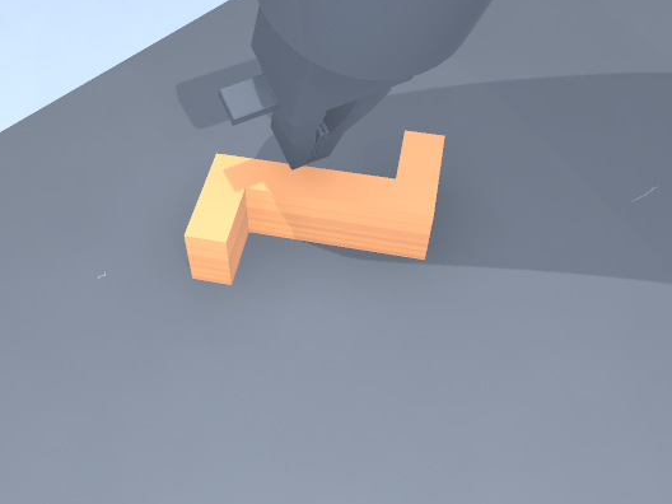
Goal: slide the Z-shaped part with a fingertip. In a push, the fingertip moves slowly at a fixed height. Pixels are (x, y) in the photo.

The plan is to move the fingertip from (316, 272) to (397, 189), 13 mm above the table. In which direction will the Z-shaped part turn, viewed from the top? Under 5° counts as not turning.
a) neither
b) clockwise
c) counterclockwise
c
